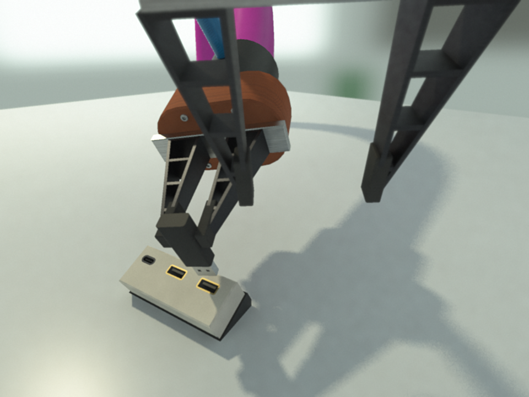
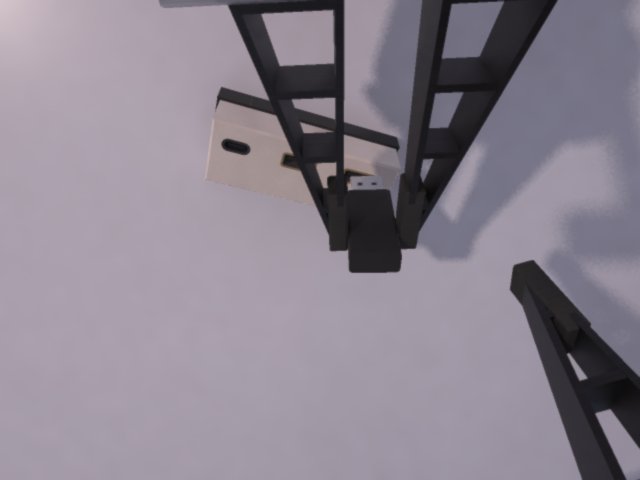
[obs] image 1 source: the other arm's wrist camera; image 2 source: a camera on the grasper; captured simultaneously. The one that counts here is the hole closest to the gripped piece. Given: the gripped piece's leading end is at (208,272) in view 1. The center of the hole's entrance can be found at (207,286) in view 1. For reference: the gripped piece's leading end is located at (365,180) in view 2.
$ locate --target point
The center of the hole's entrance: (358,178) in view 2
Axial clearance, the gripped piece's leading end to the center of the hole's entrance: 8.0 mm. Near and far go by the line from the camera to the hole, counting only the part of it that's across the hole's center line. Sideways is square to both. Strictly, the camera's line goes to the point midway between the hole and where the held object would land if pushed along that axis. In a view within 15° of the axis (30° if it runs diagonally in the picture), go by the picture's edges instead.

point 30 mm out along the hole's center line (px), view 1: (186,259)
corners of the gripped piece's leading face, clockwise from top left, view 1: (200,269), (219,269), (217,276), (198,275)
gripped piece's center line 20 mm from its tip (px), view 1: (194,252)
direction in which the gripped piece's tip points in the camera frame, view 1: [0.25, 0.69, 0.68]
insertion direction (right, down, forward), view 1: [0.23, 0.66, 0.72]
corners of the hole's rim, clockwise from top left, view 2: (345,169), (375,177), (370,187), (341,180)
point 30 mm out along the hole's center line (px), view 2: (364,226)
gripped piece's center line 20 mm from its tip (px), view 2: (369,211)
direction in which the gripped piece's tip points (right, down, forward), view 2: [0.03, -0.66, 0.75]
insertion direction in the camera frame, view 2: [0.01, -0.69, 0.72]
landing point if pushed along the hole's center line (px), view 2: (364,169)
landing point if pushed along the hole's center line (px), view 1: (213,279)

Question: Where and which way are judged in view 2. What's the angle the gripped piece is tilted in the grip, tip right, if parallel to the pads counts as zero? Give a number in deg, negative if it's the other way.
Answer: 1

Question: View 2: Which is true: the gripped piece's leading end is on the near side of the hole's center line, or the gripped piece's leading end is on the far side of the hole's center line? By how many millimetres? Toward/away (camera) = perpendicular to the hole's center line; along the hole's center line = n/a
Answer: near side, 4.1 mm

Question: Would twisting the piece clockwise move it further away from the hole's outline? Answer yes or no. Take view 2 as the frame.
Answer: No

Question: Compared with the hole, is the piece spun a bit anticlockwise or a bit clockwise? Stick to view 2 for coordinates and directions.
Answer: anticlockwise

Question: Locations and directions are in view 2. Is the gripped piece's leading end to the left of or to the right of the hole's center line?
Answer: right

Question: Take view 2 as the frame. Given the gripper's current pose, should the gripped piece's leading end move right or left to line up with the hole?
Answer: left

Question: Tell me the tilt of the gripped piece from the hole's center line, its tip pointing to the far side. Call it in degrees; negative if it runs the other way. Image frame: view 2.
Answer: 3

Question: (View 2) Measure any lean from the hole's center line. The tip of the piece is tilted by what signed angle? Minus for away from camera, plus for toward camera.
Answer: -3°

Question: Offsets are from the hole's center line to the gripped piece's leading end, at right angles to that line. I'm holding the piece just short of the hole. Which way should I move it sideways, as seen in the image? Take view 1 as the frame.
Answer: Left.

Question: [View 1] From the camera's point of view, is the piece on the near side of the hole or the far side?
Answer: The far side.
